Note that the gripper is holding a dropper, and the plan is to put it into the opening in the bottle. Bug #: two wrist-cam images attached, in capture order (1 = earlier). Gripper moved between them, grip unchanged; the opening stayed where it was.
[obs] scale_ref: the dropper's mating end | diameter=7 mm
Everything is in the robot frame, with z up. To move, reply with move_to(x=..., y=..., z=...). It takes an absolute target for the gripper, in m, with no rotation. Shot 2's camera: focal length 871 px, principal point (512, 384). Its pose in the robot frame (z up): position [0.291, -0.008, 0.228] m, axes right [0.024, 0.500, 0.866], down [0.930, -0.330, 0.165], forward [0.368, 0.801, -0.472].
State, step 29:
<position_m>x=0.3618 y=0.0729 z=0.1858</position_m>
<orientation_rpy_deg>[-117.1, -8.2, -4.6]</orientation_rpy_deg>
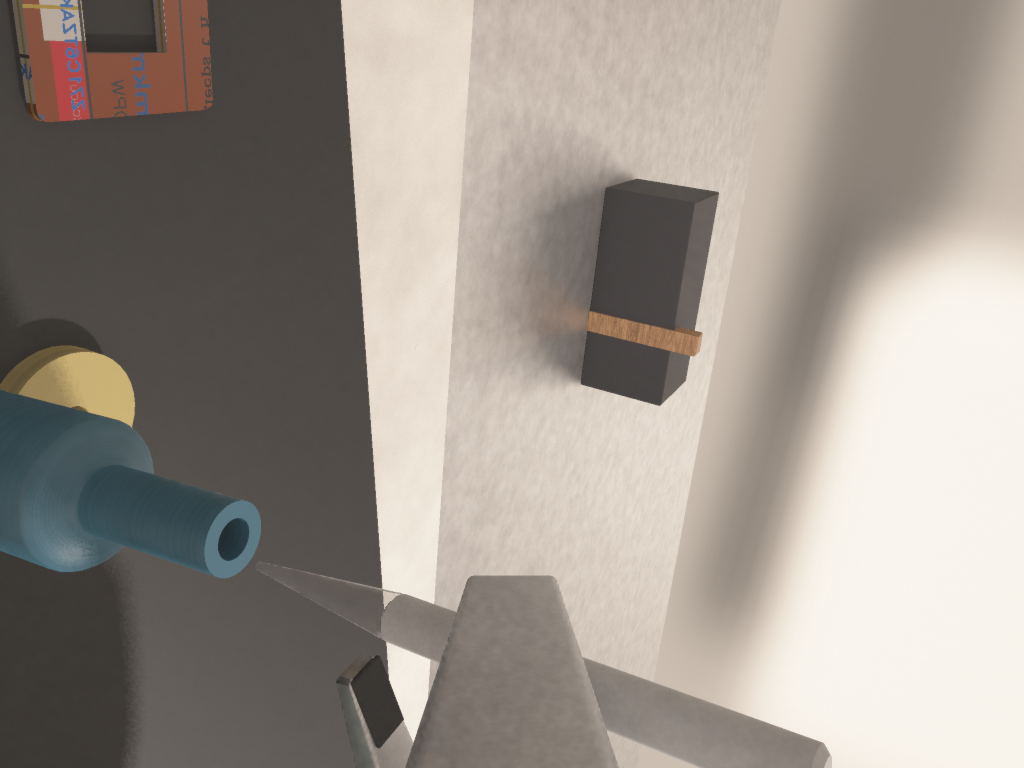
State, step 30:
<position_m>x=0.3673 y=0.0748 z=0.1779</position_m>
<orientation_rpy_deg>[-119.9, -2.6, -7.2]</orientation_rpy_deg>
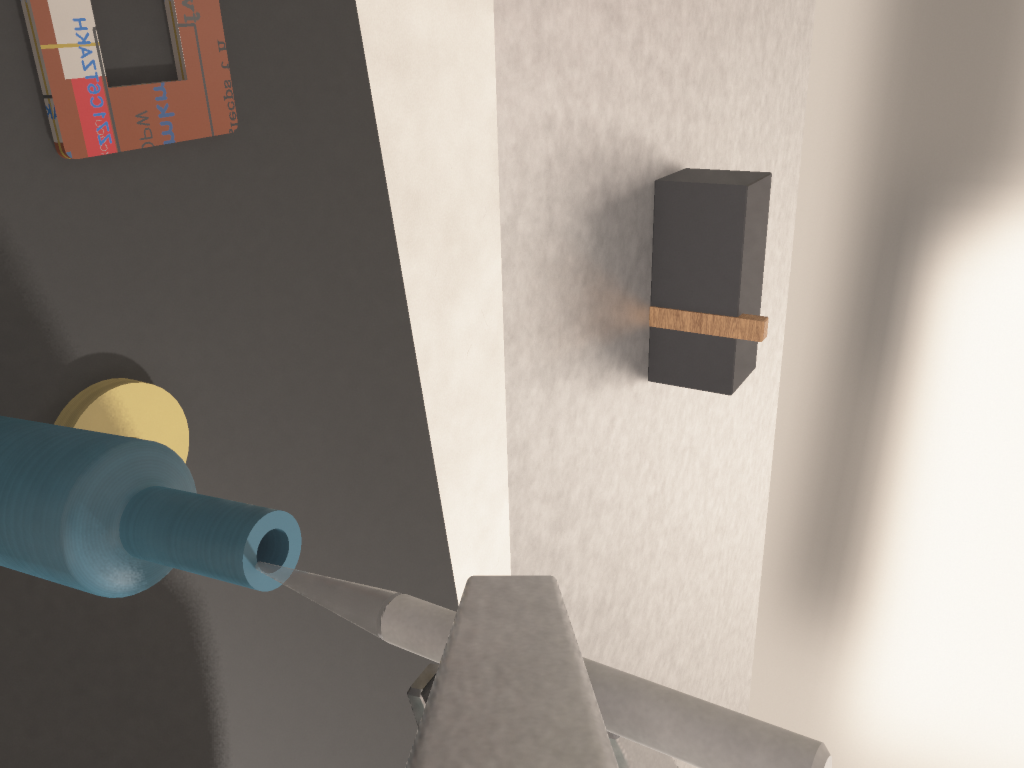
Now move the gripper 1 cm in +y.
move_to(x=0.3673, y=0.0848, z=0.1779)
